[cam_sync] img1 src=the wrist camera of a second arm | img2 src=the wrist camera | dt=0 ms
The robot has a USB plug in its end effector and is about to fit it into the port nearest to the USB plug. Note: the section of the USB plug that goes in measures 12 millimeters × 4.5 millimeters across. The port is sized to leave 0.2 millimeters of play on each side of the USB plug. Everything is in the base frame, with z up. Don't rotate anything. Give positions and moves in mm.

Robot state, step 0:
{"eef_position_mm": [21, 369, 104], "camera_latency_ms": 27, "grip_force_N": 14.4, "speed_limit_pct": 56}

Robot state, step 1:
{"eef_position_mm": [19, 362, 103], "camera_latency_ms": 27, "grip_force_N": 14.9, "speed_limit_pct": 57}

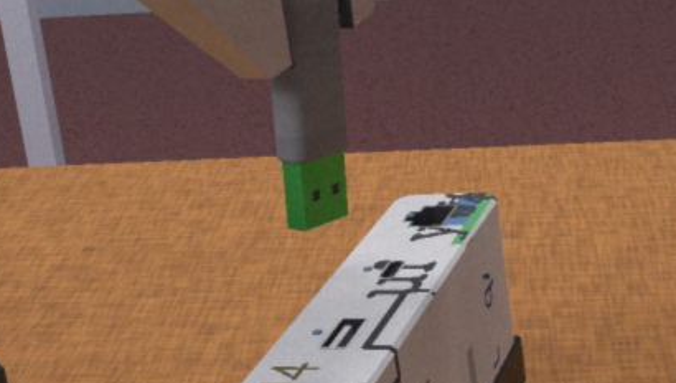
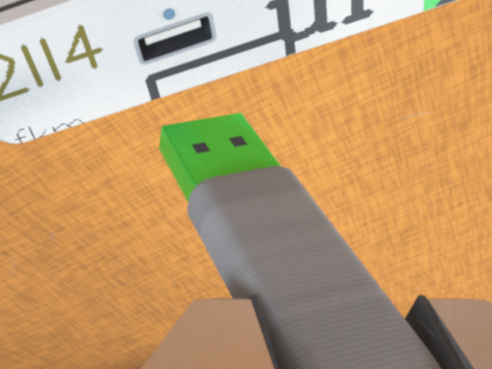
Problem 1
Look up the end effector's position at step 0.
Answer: [21, 369, 104]
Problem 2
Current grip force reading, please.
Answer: 14.9 N
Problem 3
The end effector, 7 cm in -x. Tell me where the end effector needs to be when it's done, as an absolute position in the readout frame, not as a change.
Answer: [-51, 362, 103]
